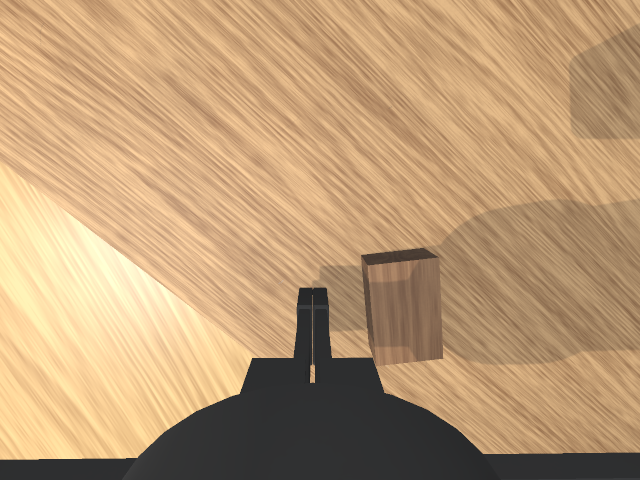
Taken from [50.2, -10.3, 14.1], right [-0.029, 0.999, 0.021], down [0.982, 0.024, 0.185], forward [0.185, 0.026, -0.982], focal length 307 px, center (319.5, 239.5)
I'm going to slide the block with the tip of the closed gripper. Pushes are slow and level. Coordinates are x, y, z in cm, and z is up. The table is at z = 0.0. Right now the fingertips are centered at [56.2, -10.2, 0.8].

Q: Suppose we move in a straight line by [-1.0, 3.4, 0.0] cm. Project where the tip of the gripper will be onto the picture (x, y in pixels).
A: [386, 294]

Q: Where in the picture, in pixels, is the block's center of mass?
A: [400, 305]

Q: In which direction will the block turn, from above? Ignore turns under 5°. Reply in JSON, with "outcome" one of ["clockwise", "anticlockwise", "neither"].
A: {"outcome": "clockwise"}

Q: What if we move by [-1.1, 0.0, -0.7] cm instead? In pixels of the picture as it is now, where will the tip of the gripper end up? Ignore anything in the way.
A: [313, 286]

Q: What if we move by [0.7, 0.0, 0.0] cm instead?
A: [312, 327]
